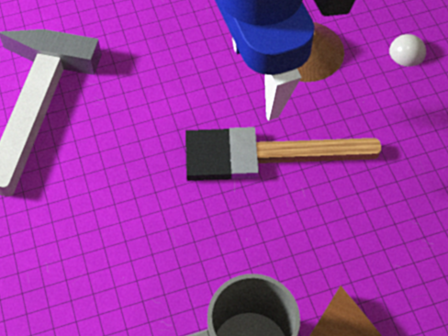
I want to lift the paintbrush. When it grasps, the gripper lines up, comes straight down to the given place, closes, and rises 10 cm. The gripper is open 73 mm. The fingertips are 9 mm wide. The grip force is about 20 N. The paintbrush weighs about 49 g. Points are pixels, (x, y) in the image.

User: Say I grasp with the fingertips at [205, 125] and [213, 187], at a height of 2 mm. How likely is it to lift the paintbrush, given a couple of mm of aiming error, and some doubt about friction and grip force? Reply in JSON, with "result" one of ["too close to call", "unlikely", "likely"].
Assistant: {"result": "likely"}
